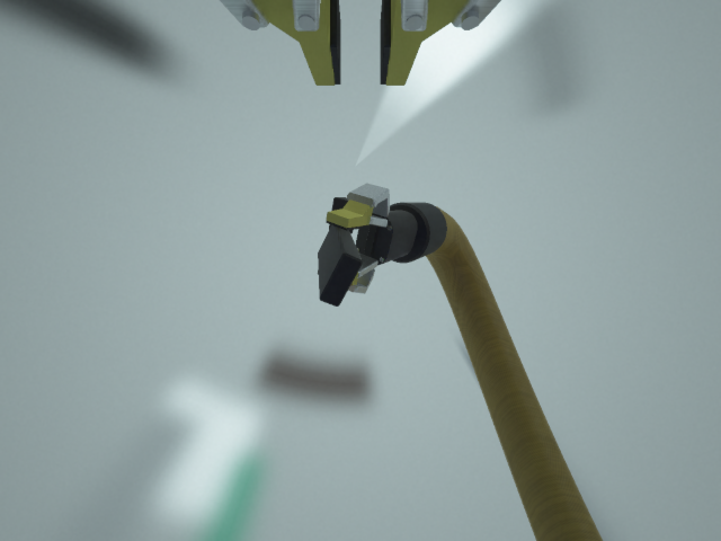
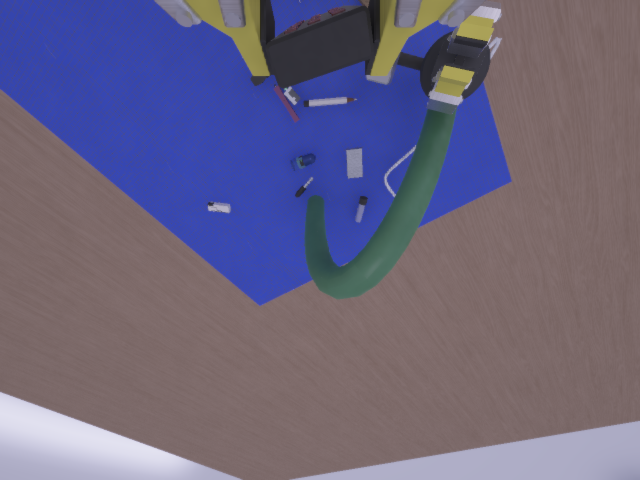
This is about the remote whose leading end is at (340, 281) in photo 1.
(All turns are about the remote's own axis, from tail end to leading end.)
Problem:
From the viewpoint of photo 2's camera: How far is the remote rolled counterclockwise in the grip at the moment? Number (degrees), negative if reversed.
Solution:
16
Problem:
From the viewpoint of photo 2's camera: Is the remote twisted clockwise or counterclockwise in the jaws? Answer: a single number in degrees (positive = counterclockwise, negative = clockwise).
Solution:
16
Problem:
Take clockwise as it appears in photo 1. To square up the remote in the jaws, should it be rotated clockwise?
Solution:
no
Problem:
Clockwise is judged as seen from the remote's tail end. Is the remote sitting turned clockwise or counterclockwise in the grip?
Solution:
counterclockwise
